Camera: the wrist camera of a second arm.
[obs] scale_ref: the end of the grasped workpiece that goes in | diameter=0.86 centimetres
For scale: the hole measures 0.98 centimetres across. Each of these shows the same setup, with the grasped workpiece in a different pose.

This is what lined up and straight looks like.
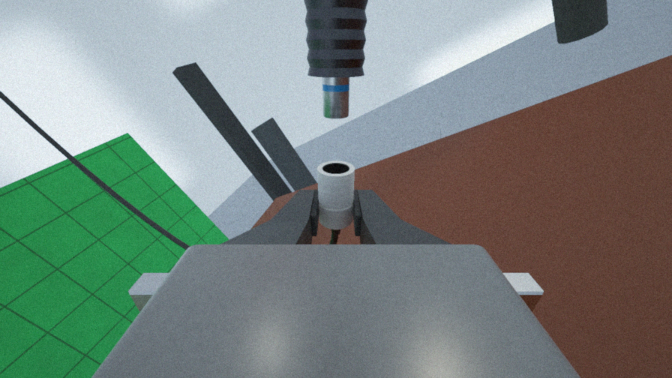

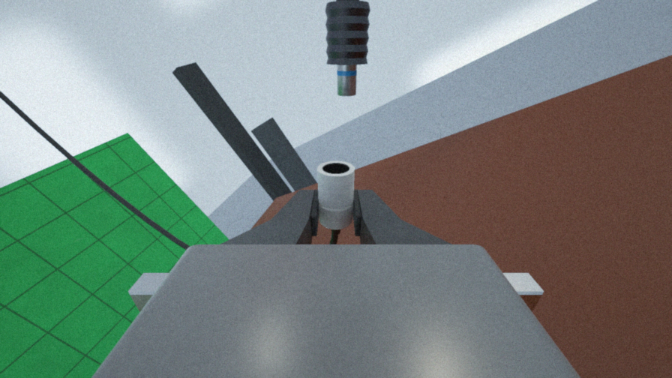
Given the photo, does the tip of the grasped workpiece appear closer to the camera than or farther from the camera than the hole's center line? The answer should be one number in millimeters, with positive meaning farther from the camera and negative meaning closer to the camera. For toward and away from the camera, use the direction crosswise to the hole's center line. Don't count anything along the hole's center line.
34.7

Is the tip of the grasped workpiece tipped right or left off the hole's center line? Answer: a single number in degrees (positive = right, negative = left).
0

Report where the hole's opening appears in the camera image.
(336, 168)

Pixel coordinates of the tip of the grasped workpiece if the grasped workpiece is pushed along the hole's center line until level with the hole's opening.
(345, 139)

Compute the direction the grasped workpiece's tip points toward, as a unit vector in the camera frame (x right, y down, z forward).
[0.01, 0.87, 0.49]

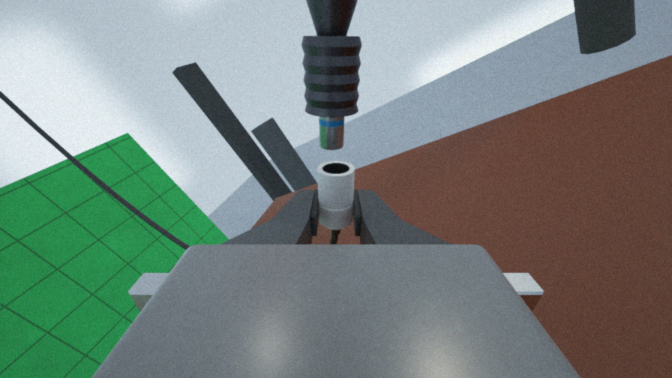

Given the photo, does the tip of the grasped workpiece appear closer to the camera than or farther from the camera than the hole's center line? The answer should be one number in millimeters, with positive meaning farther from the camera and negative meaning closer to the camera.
0.4

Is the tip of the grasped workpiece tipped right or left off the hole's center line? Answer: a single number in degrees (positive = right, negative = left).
-1

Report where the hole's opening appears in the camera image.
(336, 168)

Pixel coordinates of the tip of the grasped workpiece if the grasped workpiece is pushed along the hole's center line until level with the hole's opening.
(331, 167)

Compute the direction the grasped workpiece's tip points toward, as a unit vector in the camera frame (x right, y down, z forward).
[-0.01, 0.85, 0.53]
